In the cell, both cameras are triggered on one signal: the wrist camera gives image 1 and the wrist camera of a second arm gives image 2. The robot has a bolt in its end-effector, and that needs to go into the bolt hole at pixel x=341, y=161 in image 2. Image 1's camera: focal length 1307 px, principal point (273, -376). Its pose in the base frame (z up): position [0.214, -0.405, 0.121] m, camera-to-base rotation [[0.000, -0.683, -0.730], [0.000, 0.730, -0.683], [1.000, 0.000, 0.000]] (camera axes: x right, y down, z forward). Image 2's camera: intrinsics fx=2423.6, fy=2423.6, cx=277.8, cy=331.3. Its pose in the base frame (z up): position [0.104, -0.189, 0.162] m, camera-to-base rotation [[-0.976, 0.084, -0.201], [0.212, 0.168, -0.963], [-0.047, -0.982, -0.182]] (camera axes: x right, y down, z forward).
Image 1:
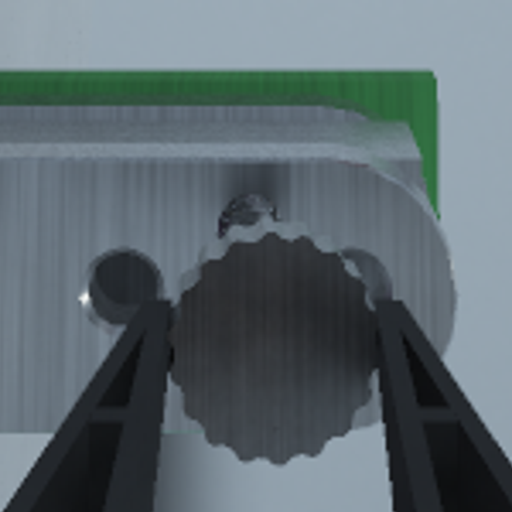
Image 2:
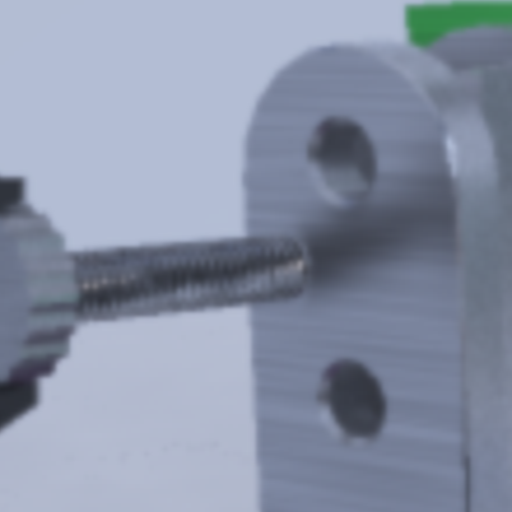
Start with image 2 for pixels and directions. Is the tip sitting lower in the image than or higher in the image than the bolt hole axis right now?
lower
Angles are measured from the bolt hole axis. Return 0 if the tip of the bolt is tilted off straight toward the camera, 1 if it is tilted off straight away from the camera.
0
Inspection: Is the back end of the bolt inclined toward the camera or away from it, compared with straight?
The back end is inclined 4° away from the camera.
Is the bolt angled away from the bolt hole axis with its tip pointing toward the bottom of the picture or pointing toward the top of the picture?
down
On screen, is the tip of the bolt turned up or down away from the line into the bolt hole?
down
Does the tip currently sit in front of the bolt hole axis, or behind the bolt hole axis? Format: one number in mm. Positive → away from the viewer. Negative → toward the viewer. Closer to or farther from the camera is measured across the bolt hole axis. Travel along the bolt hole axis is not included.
10
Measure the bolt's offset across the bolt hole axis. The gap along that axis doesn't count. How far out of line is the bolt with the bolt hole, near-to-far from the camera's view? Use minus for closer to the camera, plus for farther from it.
+10 mm
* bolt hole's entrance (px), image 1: (350, 292)
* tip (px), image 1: (249, 227)
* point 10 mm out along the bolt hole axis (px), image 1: (355, 325)
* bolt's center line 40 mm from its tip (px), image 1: (271, 330)
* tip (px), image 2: (288, 266)
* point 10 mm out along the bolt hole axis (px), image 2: (282, 171)
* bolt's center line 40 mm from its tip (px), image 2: (11, 293)
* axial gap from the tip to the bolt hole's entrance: 1 mm
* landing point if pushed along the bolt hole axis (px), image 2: (294, 265)
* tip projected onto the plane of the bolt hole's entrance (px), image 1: (249, 225)
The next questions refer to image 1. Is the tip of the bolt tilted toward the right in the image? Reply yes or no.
no
